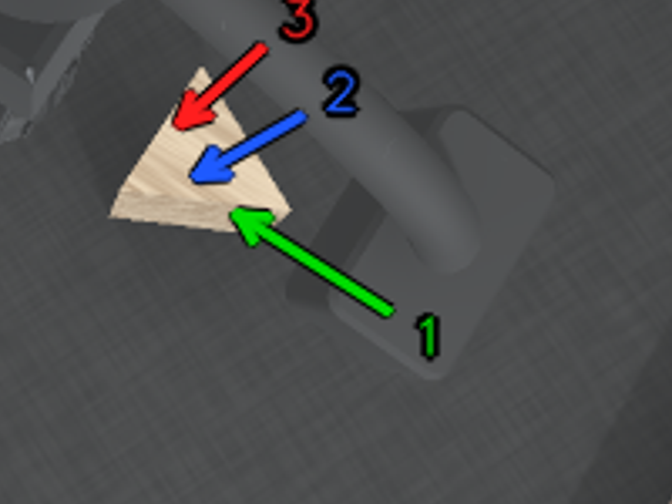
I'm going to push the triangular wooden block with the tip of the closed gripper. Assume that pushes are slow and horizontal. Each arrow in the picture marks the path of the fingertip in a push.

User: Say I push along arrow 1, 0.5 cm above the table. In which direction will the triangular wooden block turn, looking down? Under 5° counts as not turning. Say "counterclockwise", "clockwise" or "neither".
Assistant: neither
